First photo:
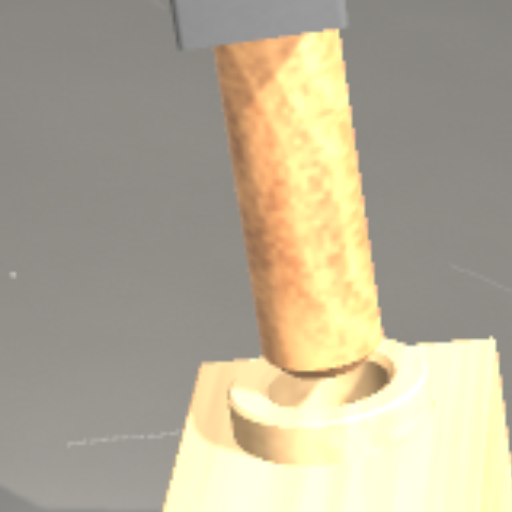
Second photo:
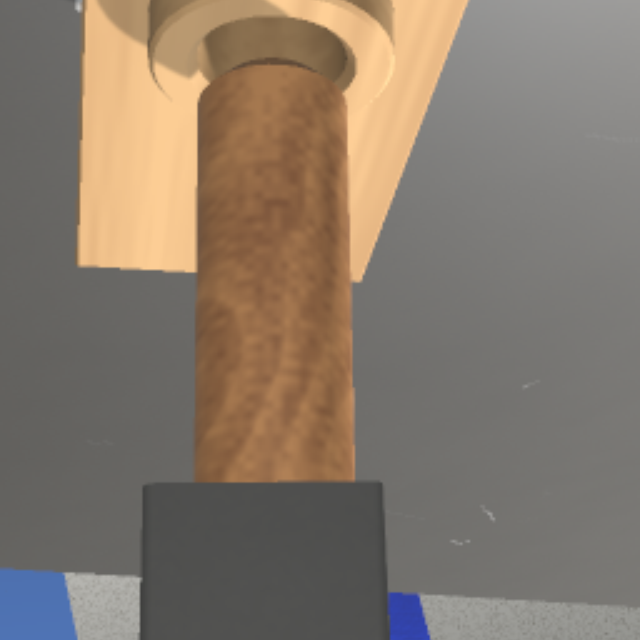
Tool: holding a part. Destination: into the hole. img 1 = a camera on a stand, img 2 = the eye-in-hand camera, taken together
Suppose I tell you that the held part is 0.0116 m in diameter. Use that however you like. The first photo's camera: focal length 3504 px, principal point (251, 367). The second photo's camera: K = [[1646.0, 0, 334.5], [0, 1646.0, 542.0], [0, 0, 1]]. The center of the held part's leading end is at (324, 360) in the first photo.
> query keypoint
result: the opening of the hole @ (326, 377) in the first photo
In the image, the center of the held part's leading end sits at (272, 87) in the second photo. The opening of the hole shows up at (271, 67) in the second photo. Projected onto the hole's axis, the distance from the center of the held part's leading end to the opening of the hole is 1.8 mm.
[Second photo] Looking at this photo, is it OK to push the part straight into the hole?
Yes. It's lined up and straight, so guide it straight in.
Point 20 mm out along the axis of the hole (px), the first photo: (298, 184)
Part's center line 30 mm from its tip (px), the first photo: (280, 66)
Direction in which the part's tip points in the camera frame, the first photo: [0.14, 0.90, 0.42]
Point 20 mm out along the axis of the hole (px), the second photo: (273, 299)
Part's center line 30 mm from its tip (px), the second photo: (274, 447)
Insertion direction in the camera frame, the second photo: [-0.02, -0.95, 0.31]
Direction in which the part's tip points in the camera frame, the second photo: [-0.02, -0.95, 0.31]
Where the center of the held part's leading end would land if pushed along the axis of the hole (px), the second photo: (272, 67)
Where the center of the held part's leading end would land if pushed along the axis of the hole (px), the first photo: (327, 377)
